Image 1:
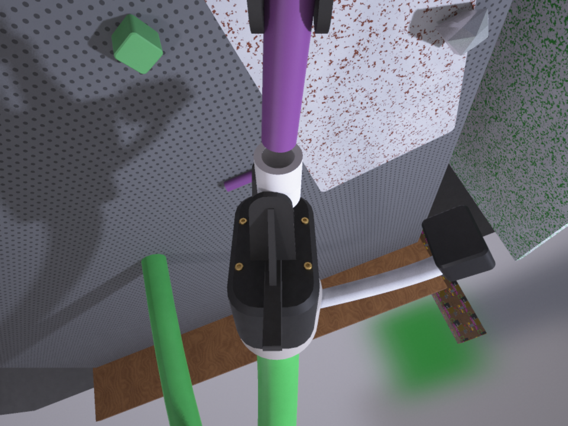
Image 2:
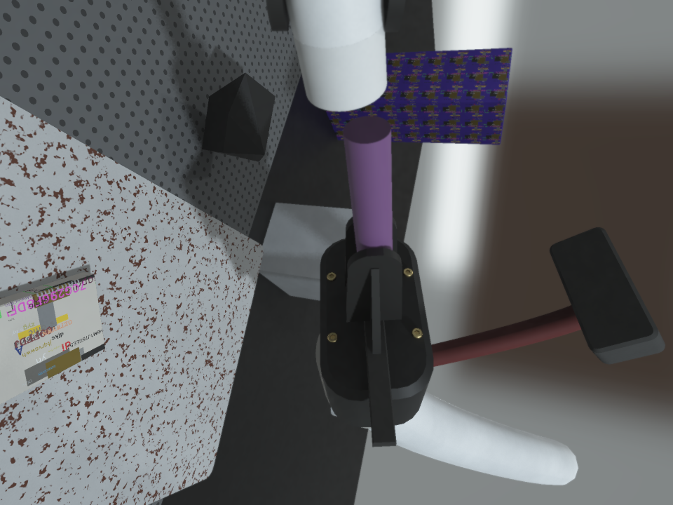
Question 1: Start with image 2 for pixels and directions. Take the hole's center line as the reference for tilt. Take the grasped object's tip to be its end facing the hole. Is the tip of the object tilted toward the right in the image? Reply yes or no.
yes
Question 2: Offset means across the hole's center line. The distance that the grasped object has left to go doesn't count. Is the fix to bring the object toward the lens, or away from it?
Away from the lens, 0.7 mm.
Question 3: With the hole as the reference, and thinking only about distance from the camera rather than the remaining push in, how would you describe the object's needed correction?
Further from the camera
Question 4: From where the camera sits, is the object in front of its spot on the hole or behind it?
in front
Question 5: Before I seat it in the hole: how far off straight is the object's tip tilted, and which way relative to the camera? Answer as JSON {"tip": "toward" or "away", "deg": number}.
{"tip": "away", "deg": 4}
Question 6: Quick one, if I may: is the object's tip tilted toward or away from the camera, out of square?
Away
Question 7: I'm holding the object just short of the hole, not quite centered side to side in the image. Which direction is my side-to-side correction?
Leftward.
